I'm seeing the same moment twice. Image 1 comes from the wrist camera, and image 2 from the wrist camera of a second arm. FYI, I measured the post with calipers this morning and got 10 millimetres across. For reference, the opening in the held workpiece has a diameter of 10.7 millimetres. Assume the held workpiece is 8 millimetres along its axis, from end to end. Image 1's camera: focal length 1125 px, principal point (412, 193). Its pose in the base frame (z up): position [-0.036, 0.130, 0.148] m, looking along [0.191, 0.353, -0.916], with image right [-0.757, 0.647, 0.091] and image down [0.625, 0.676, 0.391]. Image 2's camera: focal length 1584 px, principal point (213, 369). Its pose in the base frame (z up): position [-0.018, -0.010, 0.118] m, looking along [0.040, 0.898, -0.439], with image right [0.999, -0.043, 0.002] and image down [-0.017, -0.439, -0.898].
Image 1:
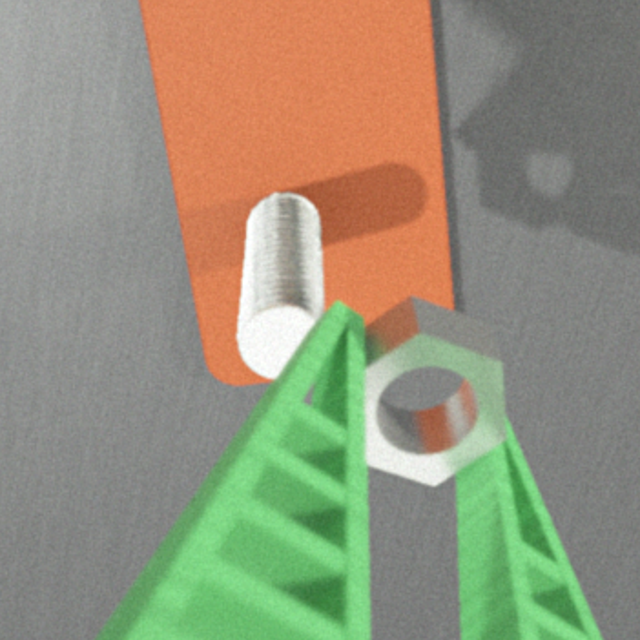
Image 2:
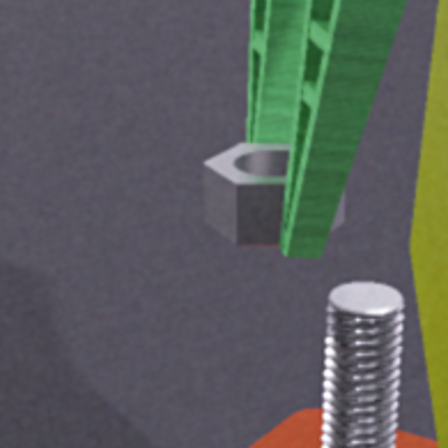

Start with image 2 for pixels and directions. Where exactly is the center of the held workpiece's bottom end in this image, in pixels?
(274, 224)

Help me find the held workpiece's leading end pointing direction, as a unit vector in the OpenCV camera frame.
[0.02, 0.90, 0.44]

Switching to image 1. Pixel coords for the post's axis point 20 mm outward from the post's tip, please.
(278, 450)

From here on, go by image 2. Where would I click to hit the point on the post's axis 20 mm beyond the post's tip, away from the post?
(373, 146)

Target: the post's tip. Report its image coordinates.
(365, 296)

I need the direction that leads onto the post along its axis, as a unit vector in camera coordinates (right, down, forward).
[0.00, 0.90, 0.44]

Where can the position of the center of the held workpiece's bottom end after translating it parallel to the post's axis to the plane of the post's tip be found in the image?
(273, 268)

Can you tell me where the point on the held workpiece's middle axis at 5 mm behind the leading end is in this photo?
(274, 188)

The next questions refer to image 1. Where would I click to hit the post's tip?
(281, 344)

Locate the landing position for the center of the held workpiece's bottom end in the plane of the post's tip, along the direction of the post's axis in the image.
(412, 339)

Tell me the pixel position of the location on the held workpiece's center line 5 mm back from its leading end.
(423, 393)

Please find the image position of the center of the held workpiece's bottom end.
(418, 368)

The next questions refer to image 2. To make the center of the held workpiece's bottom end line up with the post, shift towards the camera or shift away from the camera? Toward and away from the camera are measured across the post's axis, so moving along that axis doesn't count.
Towards

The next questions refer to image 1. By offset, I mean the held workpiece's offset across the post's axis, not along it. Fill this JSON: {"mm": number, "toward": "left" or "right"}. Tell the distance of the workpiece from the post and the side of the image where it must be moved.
{"mm": 14.9, "toward": "left"}

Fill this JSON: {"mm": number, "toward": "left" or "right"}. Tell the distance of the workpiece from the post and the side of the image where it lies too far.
{"mm": 14.9, "toward": "right"}
